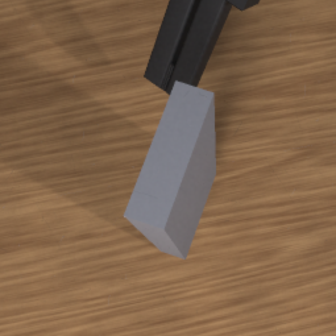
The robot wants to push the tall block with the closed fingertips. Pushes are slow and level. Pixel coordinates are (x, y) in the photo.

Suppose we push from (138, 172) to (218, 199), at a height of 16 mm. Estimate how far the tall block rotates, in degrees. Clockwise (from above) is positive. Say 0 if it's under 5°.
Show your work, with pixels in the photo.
In the photo, it goes mostly right.
The center of mass is at (181, 189). Projected to the push's height, it's at (187, 207).
The push's line passes above the center of mass.
Pushing right, above the center of mass, turns it clockwise.
Answer: 64
